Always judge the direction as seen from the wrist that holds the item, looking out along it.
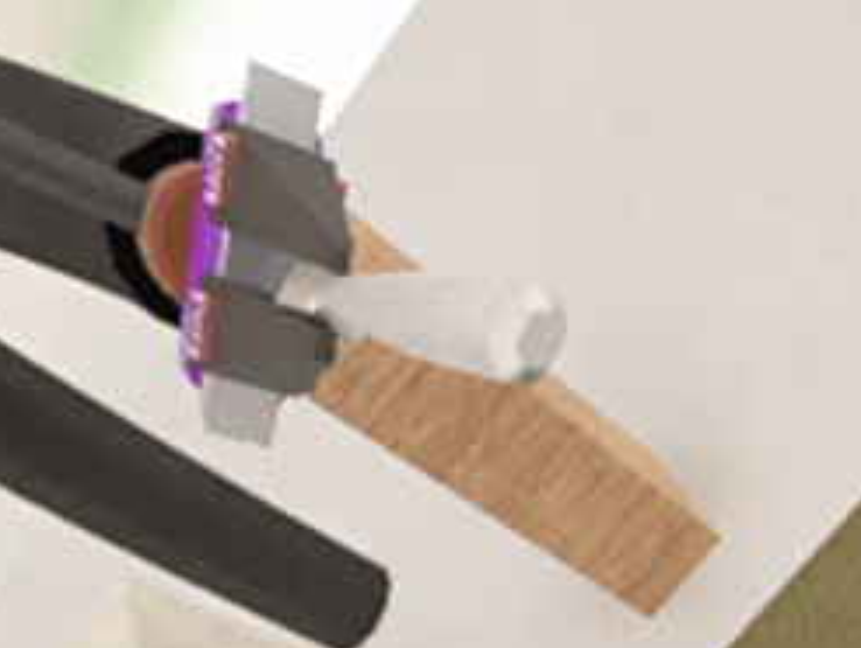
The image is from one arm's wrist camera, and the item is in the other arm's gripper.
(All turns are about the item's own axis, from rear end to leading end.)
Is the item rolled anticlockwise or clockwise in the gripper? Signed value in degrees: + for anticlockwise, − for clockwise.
19.7
